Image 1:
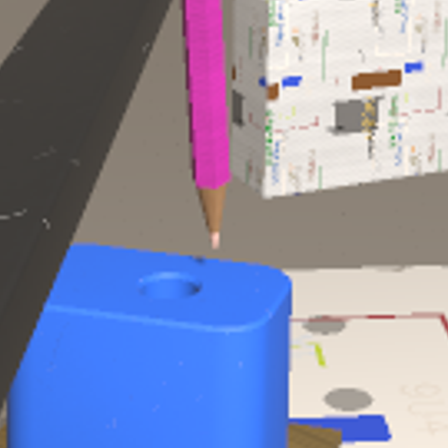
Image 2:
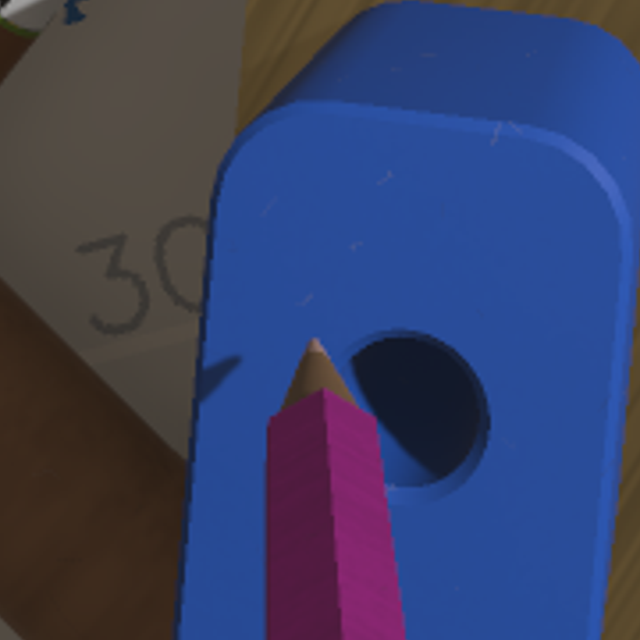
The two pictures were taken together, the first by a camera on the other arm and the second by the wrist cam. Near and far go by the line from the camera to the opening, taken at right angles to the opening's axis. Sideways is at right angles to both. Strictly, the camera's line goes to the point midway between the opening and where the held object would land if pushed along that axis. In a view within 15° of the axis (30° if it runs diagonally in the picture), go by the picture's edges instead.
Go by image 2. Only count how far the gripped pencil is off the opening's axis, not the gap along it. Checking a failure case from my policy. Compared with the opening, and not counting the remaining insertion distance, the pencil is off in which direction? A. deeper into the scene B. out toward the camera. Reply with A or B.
B
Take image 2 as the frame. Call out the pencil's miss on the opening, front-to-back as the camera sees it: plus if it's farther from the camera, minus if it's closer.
-4.9 mm
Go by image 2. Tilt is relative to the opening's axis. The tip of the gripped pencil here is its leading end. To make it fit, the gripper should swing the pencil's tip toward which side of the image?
Right
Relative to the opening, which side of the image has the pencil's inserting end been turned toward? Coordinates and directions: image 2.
Left
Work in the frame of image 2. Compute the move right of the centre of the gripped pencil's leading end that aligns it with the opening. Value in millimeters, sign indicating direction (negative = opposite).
8.3
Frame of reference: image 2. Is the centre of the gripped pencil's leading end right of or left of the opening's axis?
Left
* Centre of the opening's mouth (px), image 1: x=169, y=285
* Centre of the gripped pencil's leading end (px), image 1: x=215, y=247
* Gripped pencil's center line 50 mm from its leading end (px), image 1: x=202, y=29
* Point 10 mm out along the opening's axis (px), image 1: x=170, y=238
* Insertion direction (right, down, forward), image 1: [-0.03, 0.99, 0.13]
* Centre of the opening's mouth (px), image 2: x=402, y=417
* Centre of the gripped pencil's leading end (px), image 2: x=313, y=344
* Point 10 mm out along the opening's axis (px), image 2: x=377, y=479
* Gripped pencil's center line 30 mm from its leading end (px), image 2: x=327, y=560
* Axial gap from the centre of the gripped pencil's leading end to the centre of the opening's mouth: 6.7 mm
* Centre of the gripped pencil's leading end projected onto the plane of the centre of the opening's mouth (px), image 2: x=333, y=309
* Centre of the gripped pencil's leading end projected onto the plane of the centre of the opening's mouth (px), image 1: x=214, y=278
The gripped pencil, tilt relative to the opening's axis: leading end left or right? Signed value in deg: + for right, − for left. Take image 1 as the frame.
4.0
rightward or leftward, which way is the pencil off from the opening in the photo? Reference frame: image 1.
rightward
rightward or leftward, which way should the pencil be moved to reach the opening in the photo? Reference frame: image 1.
leftward
